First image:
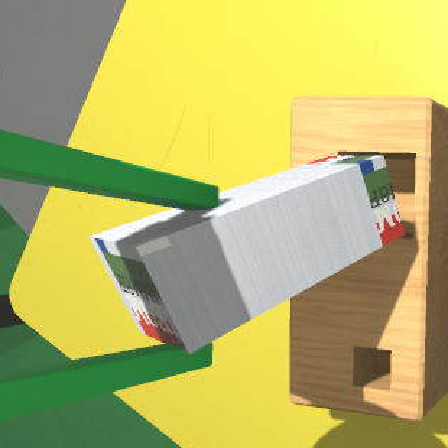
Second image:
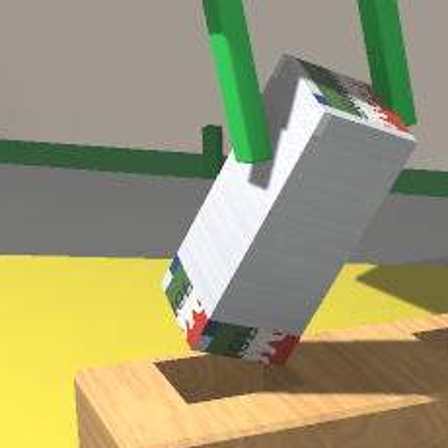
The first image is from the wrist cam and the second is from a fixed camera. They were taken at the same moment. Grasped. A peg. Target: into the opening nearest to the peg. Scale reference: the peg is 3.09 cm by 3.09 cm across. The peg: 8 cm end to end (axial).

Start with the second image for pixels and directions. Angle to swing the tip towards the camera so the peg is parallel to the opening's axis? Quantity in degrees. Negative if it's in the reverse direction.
14

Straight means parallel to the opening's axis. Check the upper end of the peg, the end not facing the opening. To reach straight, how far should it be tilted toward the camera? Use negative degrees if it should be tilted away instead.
-14°
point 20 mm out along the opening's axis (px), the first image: [348, 193]
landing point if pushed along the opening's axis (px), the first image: [384, 195]
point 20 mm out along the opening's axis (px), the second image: [225, 309]
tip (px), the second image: [222, 324]
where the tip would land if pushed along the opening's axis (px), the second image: [223, 368]
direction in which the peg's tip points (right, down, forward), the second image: [-0.50, 0.77, 0.40]
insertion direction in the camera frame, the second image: [-0.02, 0.95, 0.32]
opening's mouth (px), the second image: [227, 373]

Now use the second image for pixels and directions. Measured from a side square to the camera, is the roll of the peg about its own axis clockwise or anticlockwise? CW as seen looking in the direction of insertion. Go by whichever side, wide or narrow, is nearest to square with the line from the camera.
anticlockwise

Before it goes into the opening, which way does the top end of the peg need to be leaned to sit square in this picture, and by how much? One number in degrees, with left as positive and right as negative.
27°

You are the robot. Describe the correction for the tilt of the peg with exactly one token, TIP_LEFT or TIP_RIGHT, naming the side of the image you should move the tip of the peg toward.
TIP_RIGHT
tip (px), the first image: [366, 194]
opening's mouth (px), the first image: [375, 194]
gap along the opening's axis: 14.0 mm

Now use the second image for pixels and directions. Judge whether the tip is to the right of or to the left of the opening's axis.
left

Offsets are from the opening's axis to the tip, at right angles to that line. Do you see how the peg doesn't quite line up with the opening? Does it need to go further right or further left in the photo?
It needs to go further right.

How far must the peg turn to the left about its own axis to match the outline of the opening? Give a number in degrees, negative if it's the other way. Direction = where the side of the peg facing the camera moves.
4

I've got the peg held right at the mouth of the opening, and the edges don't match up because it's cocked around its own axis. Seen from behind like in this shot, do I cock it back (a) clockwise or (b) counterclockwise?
a
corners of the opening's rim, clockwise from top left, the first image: [337, 151], [415, 152], [413, 239], [336, 234]

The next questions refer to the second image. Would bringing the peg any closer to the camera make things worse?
No
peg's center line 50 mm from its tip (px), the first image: [244, 247]

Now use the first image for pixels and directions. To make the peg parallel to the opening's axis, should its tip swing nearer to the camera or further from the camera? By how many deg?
further, 21°
